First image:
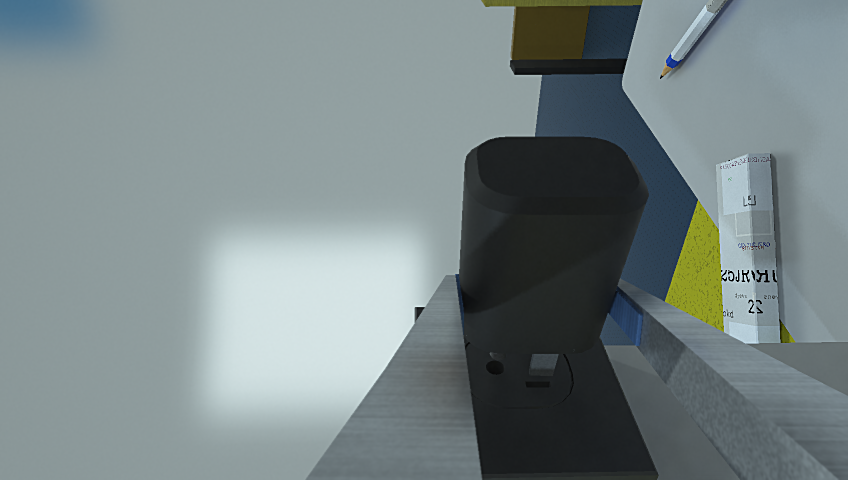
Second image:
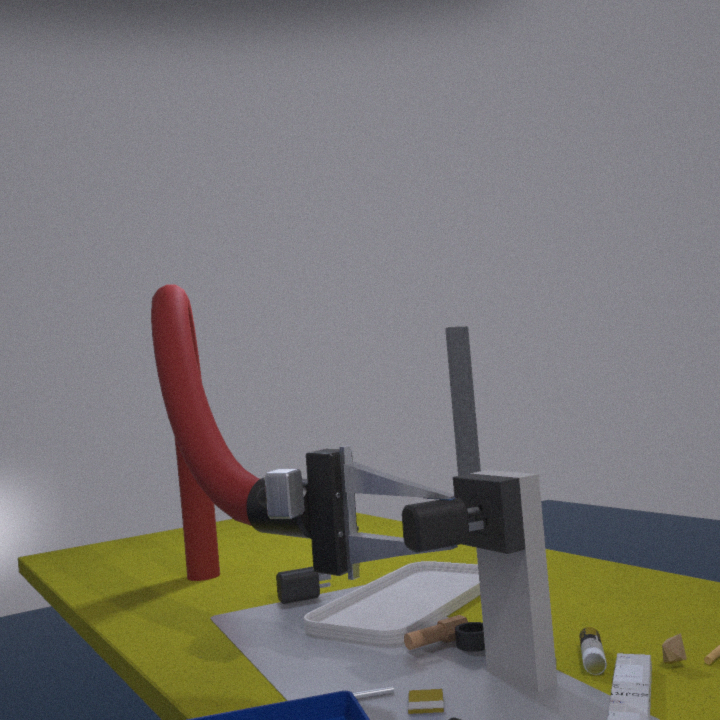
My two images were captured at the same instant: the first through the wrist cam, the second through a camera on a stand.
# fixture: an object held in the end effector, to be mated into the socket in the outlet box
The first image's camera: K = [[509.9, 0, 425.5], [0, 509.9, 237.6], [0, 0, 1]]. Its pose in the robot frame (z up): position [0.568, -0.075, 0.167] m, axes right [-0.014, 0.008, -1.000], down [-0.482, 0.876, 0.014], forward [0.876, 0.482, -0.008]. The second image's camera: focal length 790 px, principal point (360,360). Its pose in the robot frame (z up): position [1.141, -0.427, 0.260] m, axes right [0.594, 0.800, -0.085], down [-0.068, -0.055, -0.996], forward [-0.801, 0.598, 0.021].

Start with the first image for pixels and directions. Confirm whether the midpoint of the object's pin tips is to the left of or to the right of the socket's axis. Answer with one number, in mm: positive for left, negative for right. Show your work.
Tip at (518,354), socket at (515,367)
Gap along the axis ≈ 3.6 mm
Pushed straight in, it lands at (517,363)
Its miss has a component of 1.4 px right
Scale that way ≈ 3.58 px/mm
Offset = 1.4 / 3.58 = 0.4 mm
So: -0.4

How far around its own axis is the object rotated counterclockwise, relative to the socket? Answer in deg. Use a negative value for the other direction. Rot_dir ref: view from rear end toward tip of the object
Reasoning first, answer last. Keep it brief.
Across its tip, its midline runs from (489,354) to (547,355)
Matched to the socket, that would run from (489,355) to (547,354)
So it's rolled about 2° clockwise
So: -2

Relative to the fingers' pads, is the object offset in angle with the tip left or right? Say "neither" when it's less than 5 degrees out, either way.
neither

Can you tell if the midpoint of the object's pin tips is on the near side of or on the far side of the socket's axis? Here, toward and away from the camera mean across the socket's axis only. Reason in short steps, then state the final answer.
The first image: tip at (518,354), socket at (515,367)
The second image: tip at (478,516), socket at (480,515)
Let g be the gap along the axis, d the offset away from the first image's camera, and s the offset to the right in the first image
s ≈ 0.4 mm
In the first image it looks 3.5 mm out along the axis: 0.69 g + 0.73 d = 3.5
In the second image it looks 2.1 mm out along the axis: 0.77 g - 0.56 d + 0.3 s = 2.1
Solving: g = 3.6 mm, d = 1.4 mm
So: Far side

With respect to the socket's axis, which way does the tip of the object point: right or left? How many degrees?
2 degrees left

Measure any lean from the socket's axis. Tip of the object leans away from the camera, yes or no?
Yes
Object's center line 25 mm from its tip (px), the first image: (530,294)
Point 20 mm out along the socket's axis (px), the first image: (522,314)
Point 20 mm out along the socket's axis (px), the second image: (461,519)
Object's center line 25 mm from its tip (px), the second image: (451,521)
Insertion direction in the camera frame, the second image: [0.84, -0.06, 0.54]
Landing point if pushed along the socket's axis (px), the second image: (481,516)

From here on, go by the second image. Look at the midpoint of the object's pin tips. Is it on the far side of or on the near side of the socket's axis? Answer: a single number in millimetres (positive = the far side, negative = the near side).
-1.1

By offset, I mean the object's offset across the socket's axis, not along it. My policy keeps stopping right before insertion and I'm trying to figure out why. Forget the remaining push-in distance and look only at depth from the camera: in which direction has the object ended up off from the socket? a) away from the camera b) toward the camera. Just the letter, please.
b
